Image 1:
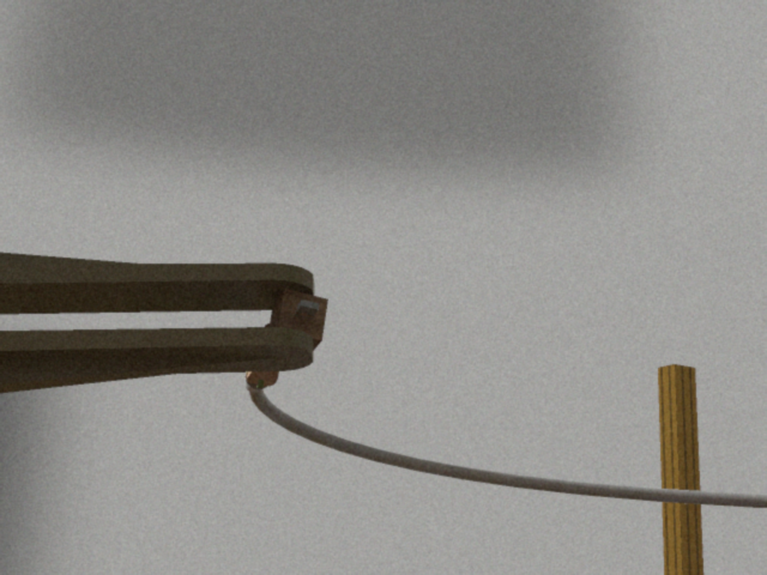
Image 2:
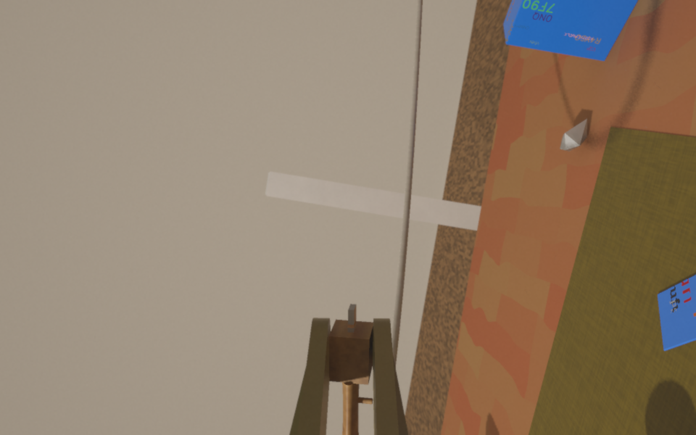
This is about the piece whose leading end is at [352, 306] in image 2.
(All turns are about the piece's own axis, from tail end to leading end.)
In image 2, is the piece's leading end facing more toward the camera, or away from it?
Toward

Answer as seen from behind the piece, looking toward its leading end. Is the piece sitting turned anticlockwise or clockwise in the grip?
Anticlockwise

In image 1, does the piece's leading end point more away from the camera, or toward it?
Toward
